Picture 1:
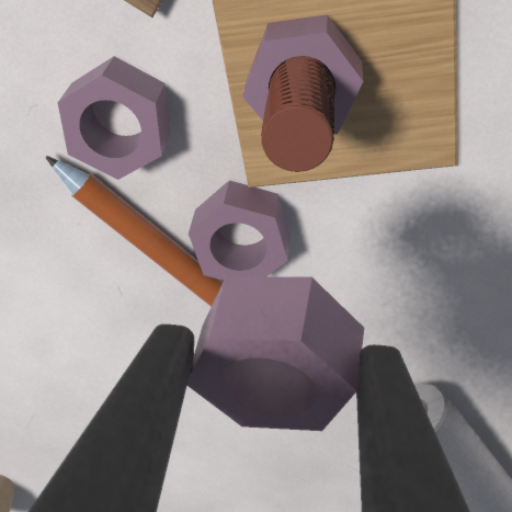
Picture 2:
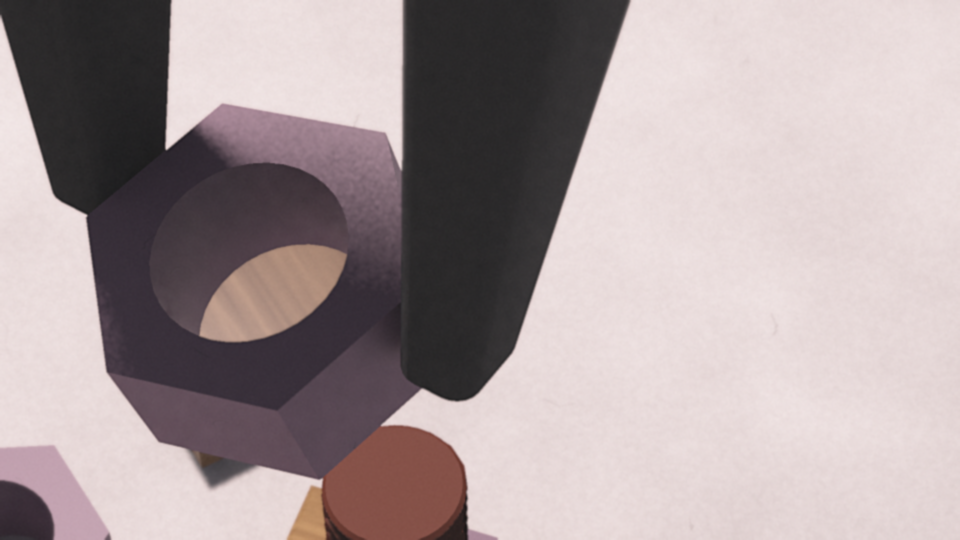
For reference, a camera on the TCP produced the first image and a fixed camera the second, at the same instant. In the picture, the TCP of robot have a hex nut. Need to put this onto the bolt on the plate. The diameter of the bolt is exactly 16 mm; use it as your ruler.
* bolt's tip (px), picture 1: [296, 140]
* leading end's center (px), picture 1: [281, 324]
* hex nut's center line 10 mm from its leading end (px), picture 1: [272, 370]
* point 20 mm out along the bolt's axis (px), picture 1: [292, 187]
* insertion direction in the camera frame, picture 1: [0.09, -0.61, 0.79]
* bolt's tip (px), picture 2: [394, 483]
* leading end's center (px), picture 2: [292, 328]
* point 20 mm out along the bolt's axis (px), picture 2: [387, 376]
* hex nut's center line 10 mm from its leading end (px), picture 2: [260, 271]
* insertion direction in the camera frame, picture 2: [0.00, 0.60, 0.80]
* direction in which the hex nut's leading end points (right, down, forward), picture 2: [0.18, 0.48, 0.86]
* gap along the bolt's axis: 45.0 mm
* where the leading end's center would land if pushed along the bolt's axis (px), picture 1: [293, 197]

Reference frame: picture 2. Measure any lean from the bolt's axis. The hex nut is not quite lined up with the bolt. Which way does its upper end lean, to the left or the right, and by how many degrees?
To the left, 11°

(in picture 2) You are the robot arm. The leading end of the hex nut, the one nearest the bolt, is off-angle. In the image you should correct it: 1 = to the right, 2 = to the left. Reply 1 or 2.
2

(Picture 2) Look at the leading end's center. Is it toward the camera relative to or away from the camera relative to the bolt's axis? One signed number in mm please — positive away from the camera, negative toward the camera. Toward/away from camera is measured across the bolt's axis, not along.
-11.2

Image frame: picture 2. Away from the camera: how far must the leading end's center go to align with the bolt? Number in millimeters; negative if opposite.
11.2

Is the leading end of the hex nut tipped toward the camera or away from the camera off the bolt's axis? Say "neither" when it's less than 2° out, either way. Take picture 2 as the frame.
away
